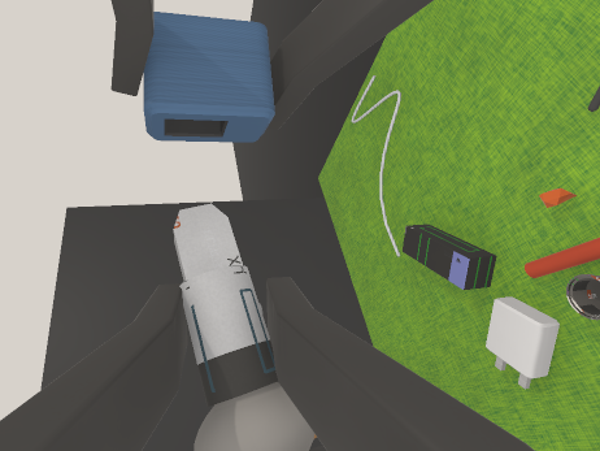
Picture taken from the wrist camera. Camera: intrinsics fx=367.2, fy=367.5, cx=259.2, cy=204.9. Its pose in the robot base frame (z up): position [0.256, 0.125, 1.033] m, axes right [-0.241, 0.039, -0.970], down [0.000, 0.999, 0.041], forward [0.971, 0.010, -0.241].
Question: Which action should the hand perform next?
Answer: Swing the held insert's back end 12° left and 13° to the far side, pivoting on its leading end. Move the held insert 0.001 m right and 0.005 m to the near side. Then slide it straight in.
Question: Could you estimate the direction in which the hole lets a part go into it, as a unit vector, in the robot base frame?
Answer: [0.23, -0.97, -0.01]
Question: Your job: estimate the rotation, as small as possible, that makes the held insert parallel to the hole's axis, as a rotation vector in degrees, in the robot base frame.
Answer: [11, 3, -14]
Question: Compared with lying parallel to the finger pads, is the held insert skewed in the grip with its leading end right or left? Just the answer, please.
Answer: Left
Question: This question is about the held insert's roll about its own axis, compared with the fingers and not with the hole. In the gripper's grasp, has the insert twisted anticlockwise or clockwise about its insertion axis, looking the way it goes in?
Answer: Clockwise
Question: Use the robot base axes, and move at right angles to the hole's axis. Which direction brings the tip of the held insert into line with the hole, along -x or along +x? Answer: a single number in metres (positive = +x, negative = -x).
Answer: -0.005
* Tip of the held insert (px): (195, 210)
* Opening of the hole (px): (195, 128)
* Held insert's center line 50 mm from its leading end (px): (238, 363)
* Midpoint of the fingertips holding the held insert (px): (226, 311)
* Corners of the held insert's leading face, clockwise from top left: (179, 209), (211, 203), (210, 211), (179, 218)
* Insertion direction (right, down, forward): [-0.08, -0.97, 0.21]
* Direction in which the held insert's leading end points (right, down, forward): [-0.31, -0.87, 0.39]
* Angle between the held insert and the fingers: 57°
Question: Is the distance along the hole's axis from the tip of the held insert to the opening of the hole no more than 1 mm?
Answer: No
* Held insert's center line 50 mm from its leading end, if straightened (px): (202, 368)
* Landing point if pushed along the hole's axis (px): (192, 135)
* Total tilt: 18°
